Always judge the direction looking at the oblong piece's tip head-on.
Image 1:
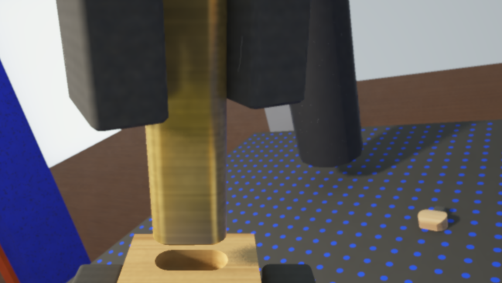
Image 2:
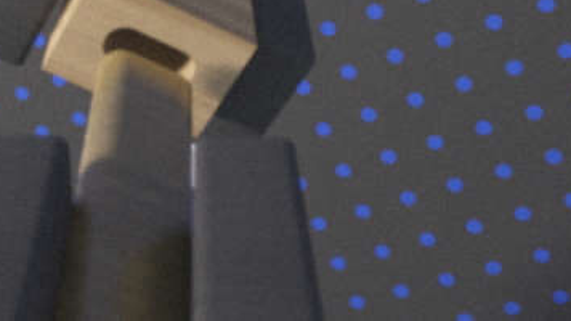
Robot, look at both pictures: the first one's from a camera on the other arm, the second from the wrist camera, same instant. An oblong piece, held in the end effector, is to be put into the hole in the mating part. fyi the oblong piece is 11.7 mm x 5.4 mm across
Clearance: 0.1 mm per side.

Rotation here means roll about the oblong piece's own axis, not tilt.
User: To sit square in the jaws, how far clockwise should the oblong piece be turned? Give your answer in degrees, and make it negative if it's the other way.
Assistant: 28
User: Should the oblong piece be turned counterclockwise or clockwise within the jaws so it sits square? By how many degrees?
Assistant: 28 degrees clockwise
